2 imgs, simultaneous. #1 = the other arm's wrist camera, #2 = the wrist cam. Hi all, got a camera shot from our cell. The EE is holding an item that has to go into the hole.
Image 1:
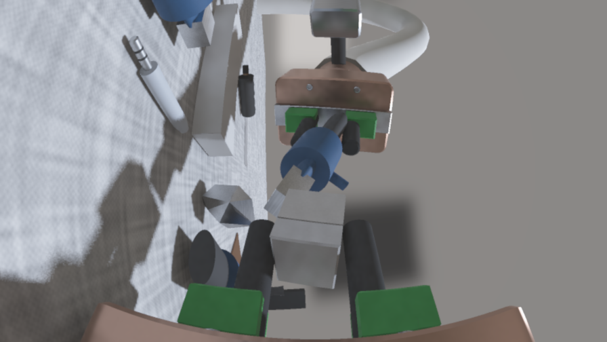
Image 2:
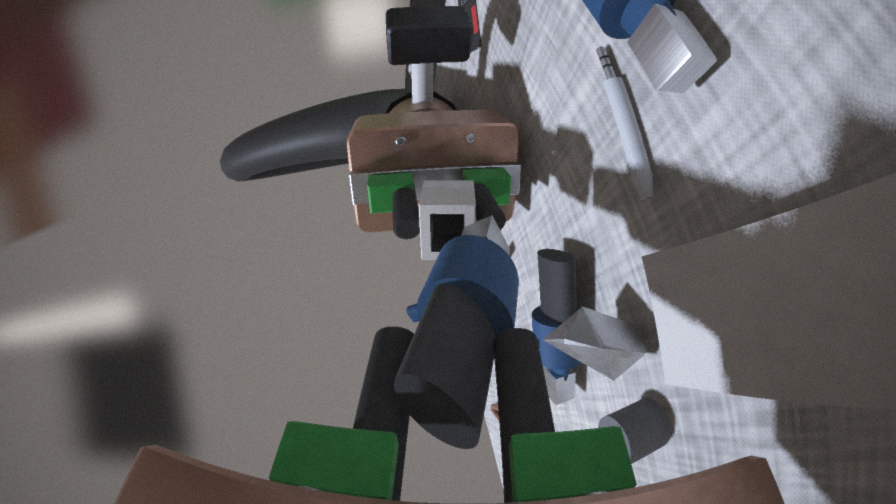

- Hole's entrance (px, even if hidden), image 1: [316, 216]
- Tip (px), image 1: [280, 207]
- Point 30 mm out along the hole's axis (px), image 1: [325, 173]
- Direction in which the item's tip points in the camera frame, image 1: [-0.38, 0.53, -0.76]
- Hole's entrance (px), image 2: [447, 233]
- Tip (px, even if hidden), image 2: [487, 237]
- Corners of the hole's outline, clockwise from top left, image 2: [429, 213], [464, 213], [463, 252], [430, 252]
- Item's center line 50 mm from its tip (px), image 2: [463, 327]
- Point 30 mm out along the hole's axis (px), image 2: [444, 282]
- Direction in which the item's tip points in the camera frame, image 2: [0.22, -0.49, 0.84]
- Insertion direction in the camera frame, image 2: [0.03, -0.53, 0.85]
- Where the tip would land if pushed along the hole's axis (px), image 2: [487, 233]
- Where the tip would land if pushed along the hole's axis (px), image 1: [278, 211]

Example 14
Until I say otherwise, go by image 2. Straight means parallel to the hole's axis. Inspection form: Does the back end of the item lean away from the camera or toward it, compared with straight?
The back end leans 3° toward the camera.

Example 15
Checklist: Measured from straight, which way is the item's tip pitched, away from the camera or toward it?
The tip is pitched 3° away from the camera.

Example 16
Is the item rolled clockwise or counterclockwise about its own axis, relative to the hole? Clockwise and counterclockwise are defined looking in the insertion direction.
Counterclockwise

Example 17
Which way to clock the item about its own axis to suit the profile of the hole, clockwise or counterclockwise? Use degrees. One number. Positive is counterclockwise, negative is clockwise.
-30

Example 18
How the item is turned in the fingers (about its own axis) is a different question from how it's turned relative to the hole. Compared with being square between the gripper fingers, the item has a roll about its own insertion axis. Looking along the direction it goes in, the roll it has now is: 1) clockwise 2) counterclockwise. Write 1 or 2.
2

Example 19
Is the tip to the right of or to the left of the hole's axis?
Right

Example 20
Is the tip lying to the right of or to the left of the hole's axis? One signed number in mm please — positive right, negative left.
15.0

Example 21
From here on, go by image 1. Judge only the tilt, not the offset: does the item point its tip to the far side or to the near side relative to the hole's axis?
Far side

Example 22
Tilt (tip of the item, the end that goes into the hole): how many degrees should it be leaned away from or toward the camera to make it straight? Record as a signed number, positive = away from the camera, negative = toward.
-5°
